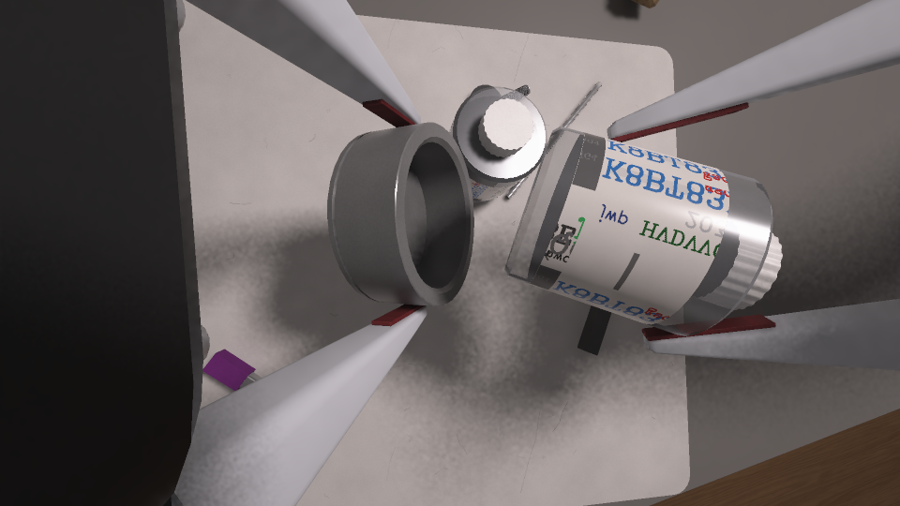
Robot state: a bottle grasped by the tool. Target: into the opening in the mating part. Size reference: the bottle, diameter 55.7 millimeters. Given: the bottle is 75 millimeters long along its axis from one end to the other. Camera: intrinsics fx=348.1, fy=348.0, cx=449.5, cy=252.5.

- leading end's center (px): (527, 202)
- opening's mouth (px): (444, 216)
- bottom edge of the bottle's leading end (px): (504, 268)
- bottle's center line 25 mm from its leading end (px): (595, 223)
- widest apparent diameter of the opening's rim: 147 px
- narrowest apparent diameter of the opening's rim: 61 px
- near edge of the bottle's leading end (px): (527, 207)
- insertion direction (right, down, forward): [-0.92, 0.00, 0.40]
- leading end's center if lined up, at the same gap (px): (530, 212)
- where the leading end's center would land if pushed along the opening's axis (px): (438, 207)

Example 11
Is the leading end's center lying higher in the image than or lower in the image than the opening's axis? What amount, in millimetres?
higher, 3.7 mm

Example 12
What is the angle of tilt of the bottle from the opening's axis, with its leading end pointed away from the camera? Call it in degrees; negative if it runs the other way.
-12

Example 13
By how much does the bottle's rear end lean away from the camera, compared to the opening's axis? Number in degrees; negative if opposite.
+12

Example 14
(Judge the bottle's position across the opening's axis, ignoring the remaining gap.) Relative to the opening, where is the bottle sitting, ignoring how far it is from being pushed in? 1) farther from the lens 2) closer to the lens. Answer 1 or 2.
2

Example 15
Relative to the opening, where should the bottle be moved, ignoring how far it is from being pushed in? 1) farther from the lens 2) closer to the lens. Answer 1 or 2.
1
